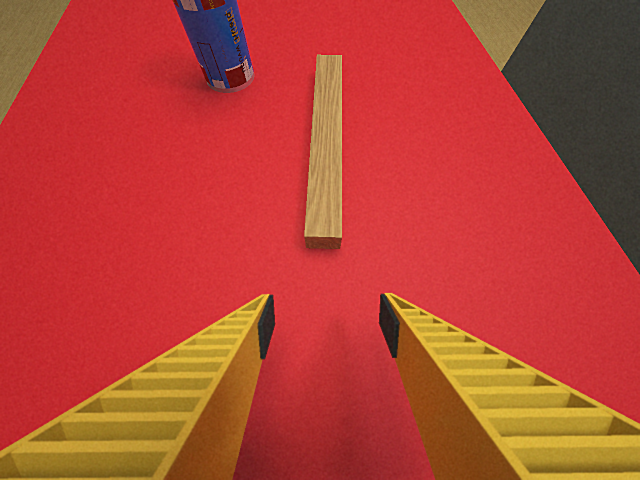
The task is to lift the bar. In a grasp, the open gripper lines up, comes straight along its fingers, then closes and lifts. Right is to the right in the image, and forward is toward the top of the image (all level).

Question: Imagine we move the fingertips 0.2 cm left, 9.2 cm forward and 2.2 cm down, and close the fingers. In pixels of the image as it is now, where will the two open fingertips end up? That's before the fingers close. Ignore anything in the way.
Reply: [286, 188] and [358, 187]

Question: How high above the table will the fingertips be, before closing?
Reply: 2.5 cm

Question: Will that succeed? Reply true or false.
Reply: true
